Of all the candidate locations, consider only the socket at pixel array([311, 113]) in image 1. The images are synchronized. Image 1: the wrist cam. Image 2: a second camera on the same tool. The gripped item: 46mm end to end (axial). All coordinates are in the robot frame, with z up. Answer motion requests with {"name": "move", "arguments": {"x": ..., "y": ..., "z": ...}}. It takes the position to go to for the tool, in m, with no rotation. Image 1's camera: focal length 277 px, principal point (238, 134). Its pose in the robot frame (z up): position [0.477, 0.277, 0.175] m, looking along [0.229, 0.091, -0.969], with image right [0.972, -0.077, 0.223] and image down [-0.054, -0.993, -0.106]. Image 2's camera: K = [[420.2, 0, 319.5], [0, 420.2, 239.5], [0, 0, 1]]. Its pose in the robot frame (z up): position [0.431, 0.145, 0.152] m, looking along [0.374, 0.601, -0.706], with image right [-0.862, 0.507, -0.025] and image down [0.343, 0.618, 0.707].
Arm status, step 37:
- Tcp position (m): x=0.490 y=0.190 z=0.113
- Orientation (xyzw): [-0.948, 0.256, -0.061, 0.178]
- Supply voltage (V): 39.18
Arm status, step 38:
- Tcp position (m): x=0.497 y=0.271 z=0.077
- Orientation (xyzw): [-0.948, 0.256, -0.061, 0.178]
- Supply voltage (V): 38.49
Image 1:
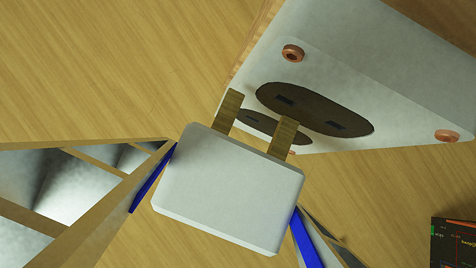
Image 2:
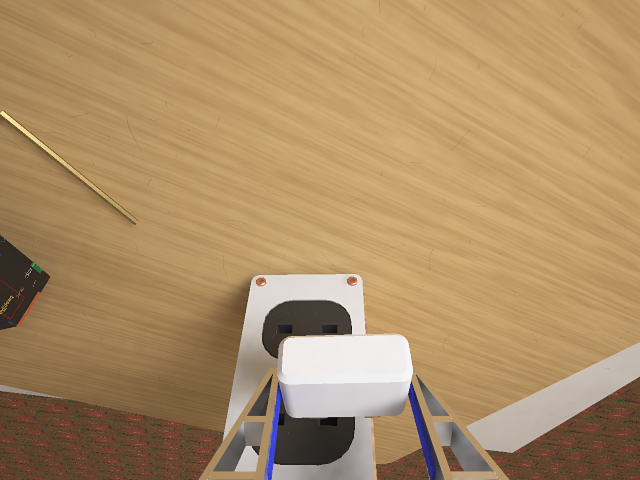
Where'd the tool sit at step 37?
x=0.490 y=0.190 z=0.113

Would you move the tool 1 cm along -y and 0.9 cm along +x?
{"name": "move", "arguments": {"x": 0.506, "y": 0.261, "z": 0.077}}

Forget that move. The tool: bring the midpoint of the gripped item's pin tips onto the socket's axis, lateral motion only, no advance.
{"name": "move", "arguments": {"x": 0.513, "y": 0.263, "z": 0.077}}
